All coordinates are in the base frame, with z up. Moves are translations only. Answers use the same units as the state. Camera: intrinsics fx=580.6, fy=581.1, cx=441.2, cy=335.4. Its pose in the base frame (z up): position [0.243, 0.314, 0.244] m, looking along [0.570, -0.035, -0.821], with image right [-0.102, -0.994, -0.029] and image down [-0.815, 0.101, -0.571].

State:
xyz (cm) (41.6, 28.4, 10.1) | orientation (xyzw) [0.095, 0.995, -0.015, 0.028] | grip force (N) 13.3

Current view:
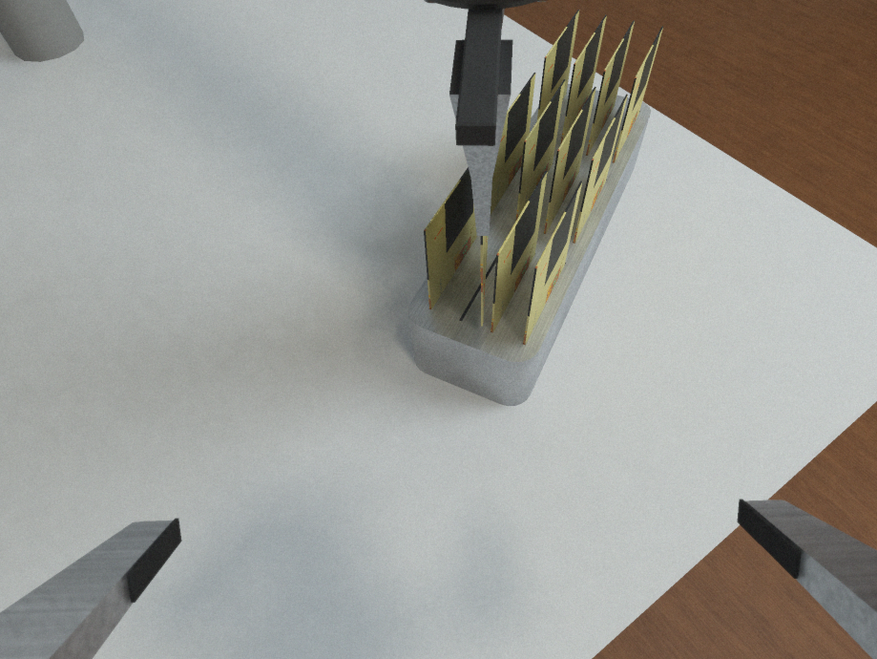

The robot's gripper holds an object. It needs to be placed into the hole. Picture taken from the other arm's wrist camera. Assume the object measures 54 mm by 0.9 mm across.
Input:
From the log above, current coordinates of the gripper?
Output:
(41.6, 28.4, 10.1)
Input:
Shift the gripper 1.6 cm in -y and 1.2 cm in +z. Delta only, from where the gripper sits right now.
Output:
(0.0, -1.6, 1.2)
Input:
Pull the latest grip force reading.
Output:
13.3 N
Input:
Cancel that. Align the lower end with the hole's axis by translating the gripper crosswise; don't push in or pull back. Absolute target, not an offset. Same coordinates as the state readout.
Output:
(42.2, 28.3, 10.1)
